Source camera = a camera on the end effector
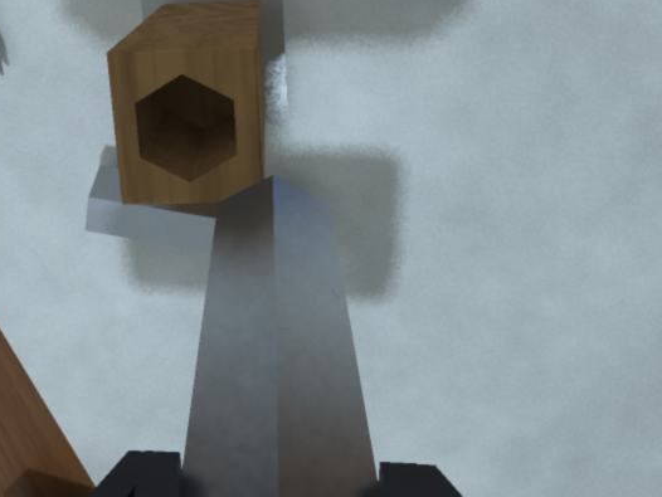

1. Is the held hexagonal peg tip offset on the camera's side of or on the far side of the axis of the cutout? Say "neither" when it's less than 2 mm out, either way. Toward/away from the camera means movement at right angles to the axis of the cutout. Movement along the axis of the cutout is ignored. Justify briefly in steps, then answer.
Leading end at (273, 229), cutout at (186, 129)
Gap along the axis ≈ 12.0 mm
Pushed straight in, it lands at (273, 193)
Its miss has a component of 49.2 px away from the camera
Scale that way ≈ 4.99 px/mm
Offset = 49.2 / 4.99 = 9.9 mm
Answer: Far side

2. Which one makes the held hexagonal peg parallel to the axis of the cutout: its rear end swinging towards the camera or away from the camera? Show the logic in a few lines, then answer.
Leading end at (273, 229)
30 mm back along its center line: (277, 407)
If it were straight, that would be at (276, 381)
The difference has a component of 28.0 px away from the camera
At about 7.58 px/mm, that's 28.0 / 7.58 = 3.7 mm
Its rear end leans asin(3.7 / 30) = 7° that way, so its leading end points towards the camera
Answer: Towards

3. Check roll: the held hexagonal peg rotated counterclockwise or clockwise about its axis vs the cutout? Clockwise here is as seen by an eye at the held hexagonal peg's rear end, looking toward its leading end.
Clockwise

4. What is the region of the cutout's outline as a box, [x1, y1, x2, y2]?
[135, 77, 236, 179]

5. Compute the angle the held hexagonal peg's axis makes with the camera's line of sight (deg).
39
